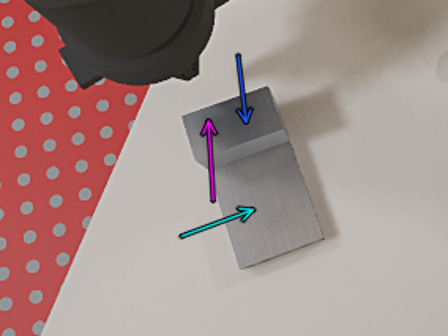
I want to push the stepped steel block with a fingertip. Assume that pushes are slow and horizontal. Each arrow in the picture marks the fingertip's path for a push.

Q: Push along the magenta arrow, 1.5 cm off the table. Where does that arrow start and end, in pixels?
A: From [213, 201] to [208, 121]

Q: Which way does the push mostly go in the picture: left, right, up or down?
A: up

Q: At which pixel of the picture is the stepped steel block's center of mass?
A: [250, 159]

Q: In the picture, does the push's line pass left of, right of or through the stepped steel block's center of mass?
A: Left of it

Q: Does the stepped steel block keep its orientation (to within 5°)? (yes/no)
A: no
